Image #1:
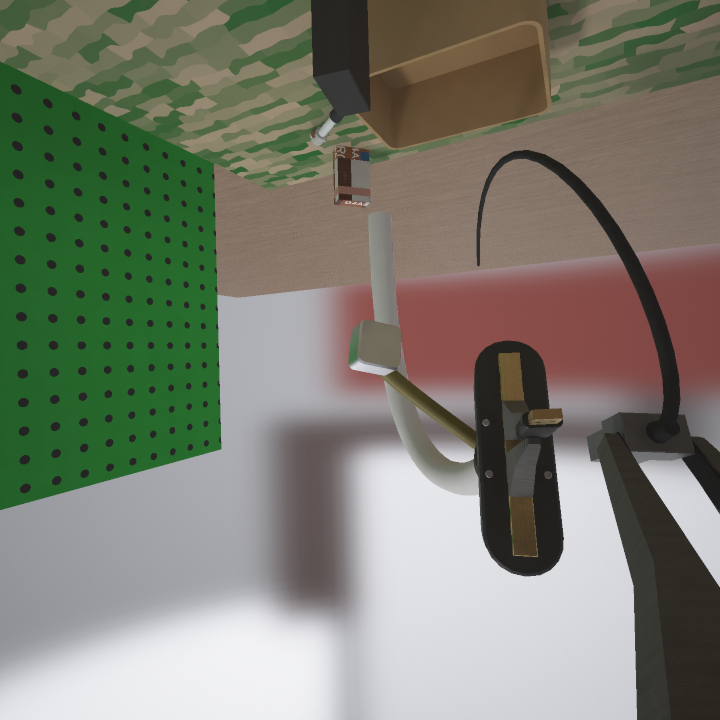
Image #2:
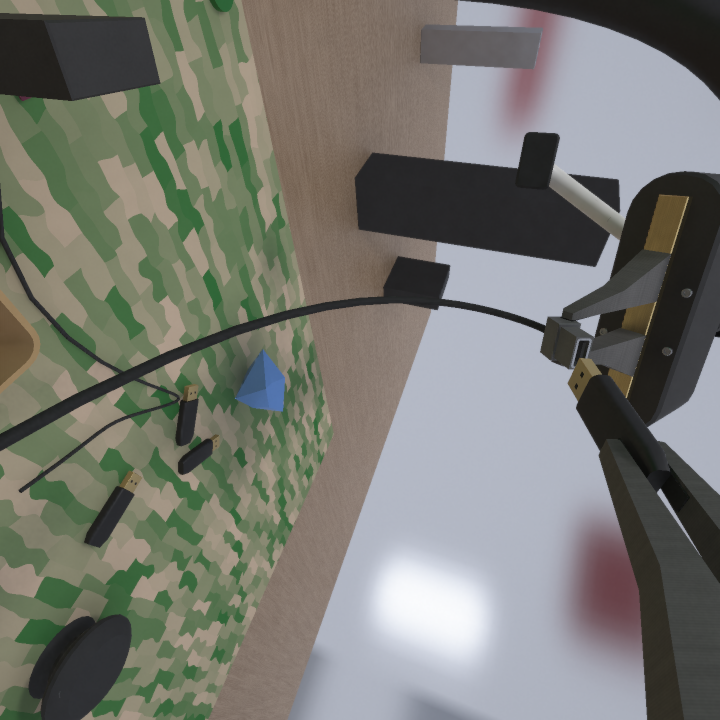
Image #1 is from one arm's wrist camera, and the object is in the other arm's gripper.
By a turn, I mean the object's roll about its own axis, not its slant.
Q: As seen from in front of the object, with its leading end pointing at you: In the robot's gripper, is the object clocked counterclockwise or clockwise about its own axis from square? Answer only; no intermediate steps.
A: Counterclockwise
